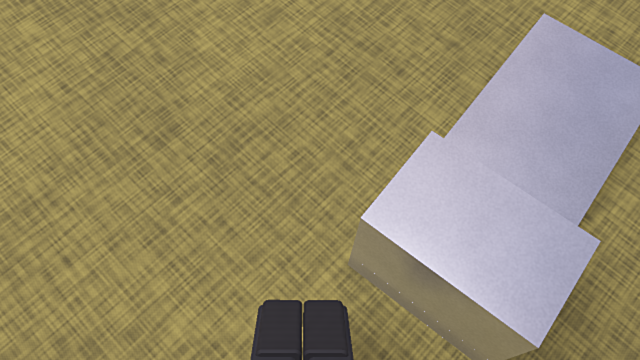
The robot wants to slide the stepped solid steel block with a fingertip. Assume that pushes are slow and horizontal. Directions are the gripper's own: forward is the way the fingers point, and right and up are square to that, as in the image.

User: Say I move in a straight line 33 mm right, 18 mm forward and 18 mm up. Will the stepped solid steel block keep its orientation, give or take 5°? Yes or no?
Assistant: Yes
